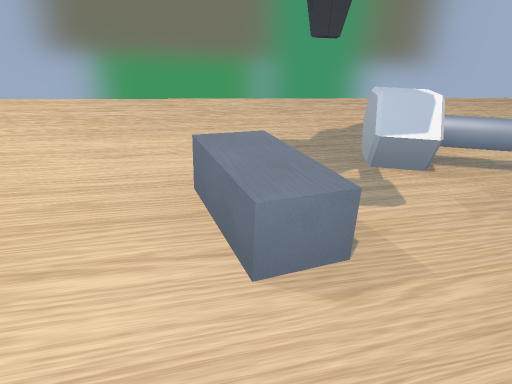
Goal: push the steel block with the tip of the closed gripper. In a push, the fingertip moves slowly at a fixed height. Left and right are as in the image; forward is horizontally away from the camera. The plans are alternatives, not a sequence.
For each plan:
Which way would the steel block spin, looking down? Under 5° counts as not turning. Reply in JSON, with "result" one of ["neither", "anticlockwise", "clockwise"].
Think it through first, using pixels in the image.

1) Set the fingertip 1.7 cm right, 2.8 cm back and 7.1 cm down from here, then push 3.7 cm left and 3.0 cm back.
Center of mass: (259, 188)
Path: (350, 185) to (285, 208)
Looking along the push, its line passes 2.5 cm left of the center of mass.
Pushing on the left turns it clockwise.
Answer: {"result": "clockwise"}

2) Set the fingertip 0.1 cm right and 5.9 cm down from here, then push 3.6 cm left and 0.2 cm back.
Center of mass: (259, 188)
Path: (314, 147) to (253, 146)
Looking along the push, its line passes 3.3 cm right of the center of mass.
Pushing on the right turns it counterclockwise.
Answer: {"result": "anticlockwise"}

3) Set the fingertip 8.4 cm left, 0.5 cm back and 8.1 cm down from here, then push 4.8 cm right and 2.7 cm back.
Center of mass: (259, 188)
Path: (171, 179) to (249, 201)
Looking along the push, its line passes 0.1 cm left of the center of mass.
The fingertip meets that side 51° from head-on, so it slides along it, and the force ends up left of the center of mass.
That turns it clockwise.
Answer: {"result": "clockwise"}

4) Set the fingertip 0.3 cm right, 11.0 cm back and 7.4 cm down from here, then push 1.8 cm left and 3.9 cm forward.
Center of mass: (259, 188)
Path: (368, 290) to (298, 228)
The line of the push goes through the center of mass.
That leaves almost no lever to turn it.
Answer: {"result": "neither"}

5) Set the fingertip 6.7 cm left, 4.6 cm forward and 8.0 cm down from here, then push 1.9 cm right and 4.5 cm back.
Center of mass: (259, 188)
Path: (209, 153) to (231, 176)
Looking along the push, its line passes 0.2 cm right of the center of mass.
That leaves almost no lever to turn it.
Answer: {"result": "neither"}

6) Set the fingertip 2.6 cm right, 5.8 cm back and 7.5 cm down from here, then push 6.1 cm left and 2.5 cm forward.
Center of mass: (259, 188)
Path: (384, 218) to (251, 192)
The line of the push goes through the center of mass.
The fingertip meets that side 45° from head-on, so it slides along it, and the force ends up left of the center of mass.
That turns it clockwise.
Answer: {"result": "clockwise"}
